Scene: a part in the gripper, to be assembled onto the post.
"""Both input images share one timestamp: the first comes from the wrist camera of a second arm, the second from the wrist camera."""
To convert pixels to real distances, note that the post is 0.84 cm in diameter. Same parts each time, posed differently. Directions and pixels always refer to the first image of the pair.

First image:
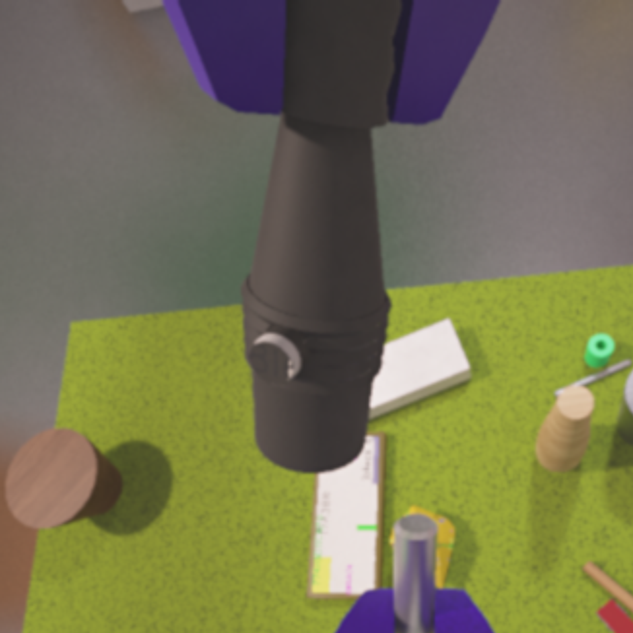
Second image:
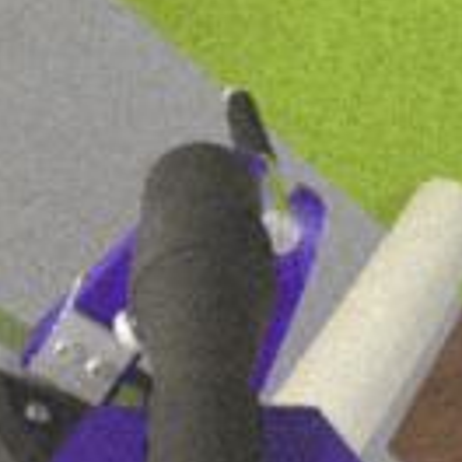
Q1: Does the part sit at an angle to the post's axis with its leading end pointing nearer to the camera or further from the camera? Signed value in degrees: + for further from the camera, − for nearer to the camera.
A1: 16
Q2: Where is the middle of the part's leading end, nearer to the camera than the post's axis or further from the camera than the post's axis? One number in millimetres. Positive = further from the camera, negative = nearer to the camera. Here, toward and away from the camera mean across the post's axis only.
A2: 4.8
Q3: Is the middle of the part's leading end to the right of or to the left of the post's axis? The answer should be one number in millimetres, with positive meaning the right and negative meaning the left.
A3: -18.8

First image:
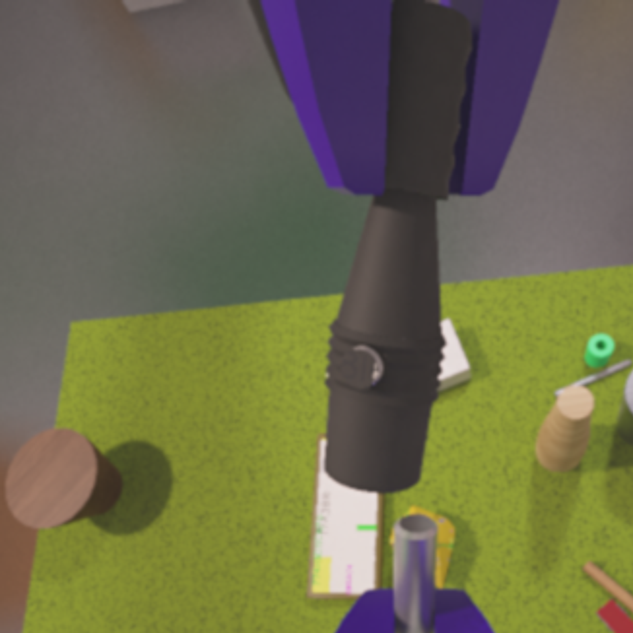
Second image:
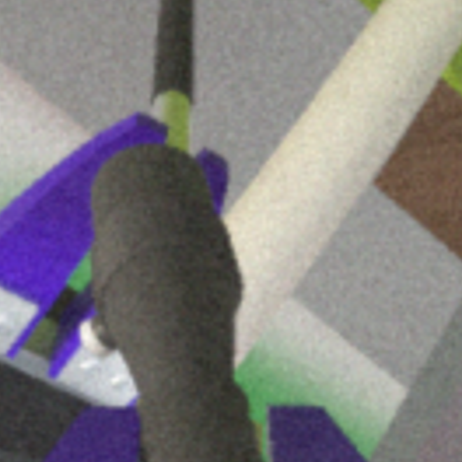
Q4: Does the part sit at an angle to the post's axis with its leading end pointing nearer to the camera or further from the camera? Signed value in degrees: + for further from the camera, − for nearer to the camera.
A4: -4
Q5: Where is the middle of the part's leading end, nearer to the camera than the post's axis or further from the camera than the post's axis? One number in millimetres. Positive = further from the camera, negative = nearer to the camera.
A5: 9.7
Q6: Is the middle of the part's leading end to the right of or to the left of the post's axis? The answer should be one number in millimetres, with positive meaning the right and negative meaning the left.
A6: -8.6
